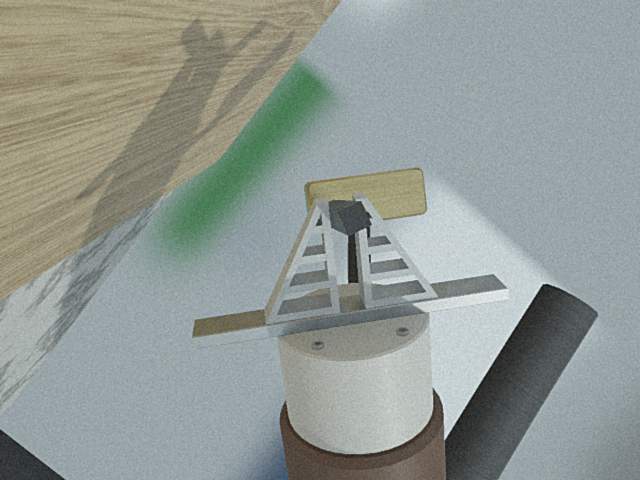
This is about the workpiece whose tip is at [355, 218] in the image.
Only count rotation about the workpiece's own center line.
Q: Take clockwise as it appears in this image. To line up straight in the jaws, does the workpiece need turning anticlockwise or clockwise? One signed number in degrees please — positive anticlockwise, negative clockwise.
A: -17.2
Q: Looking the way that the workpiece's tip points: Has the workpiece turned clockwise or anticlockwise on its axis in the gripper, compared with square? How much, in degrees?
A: 17.2 degrees clockwise
